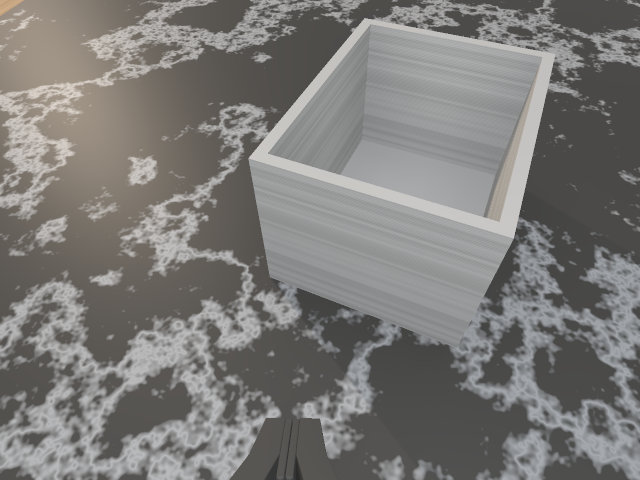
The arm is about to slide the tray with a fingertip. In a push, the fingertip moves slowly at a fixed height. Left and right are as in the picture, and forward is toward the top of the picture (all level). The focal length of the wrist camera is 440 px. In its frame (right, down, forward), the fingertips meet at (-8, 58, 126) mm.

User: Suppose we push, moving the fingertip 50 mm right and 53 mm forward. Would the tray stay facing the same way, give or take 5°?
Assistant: No

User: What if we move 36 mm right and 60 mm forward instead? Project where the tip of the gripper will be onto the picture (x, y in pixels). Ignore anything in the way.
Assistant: (396, 271)

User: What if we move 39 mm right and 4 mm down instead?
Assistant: (427, 446)

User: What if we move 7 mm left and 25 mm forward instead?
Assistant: (274, 362)

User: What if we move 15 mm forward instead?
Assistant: (295, 390)
